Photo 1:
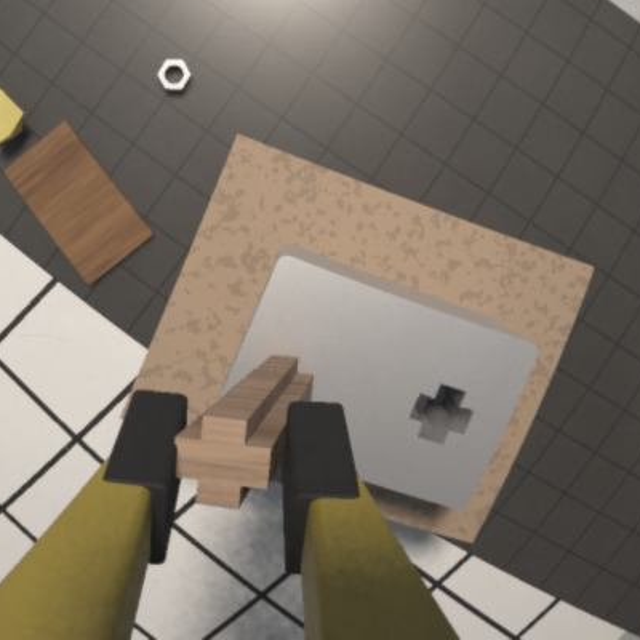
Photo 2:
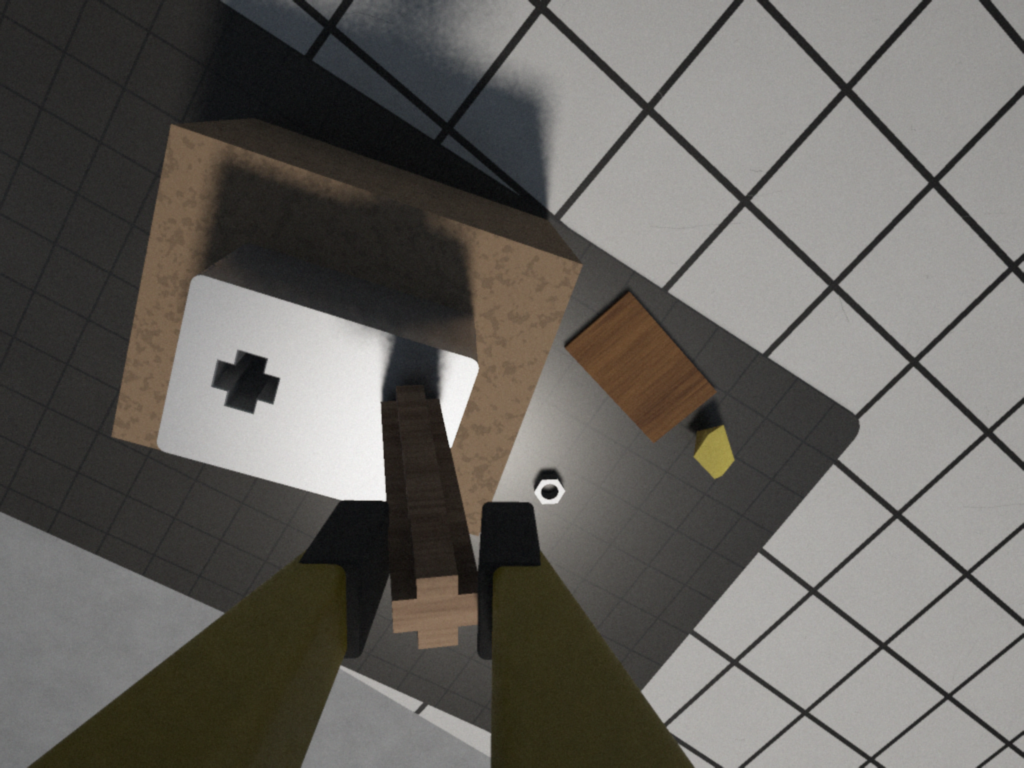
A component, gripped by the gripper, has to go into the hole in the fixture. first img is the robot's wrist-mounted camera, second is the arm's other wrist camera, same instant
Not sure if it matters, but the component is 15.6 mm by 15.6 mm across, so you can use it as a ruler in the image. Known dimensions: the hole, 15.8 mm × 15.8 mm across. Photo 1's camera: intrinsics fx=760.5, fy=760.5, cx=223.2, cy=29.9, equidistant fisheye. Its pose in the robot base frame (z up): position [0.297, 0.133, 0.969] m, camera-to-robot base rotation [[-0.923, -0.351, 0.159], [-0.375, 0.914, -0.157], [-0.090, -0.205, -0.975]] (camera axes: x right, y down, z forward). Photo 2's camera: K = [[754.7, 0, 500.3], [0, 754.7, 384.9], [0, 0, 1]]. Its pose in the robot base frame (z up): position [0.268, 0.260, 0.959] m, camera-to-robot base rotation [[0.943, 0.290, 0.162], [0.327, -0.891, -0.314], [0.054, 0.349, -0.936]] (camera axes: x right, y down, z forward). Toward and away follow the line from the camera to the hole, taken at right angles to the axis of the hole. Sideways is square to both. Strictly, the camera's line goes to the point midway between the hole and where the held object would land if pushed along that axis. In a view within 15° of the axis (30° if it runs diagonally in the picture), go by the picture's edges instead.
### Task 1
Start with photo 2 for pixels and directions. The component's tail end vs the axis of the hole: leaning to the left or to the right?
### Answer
right
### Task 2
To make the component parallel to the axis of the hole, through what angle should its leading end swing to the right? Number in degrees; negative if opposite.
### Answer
8
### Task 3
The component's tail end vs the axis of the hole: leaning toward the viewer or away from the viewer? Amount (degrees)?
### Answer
away, 1°
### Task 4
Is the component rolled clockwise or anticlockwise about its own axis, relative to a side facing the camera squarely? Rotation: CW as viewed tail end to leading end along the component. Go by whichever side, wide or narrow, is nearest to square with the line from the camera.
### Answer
clockwise
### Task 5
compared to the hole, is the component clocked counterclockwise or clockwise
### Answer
counterclockwise
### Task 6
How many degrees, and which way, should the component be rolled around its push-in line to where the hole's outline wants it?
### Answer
18° clockwise.
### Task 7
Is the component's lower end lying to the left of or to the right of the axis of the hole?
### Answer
right
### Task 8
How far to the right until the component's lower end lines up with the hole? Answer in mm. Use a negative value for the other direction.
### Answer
-42.1
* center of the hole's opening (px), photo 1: (441, 415)
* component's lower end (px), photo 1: (282, 384)
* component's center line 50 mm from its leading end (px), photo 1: (250, 426)
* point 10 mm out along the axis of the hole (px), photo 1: (449, 425)
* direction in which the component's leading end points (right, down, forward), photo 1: [0.20, 0.28, 0.94]
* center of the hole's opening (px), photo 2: (245, 382)
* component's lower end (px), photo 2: (410, 412)
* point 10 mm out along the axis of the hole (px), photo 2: (235, 396)
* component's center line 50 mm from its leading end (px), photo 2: (425, 520)
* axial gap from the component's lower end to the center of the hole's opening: 2.3 mm
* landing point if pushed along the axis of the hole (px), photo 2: (410, 408)
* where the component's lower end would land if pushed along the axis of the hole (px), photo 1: (282, 382)
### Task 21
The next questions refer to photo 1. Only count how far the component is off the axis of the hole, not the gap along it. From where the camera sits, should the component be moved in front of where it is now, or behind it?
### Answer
behind
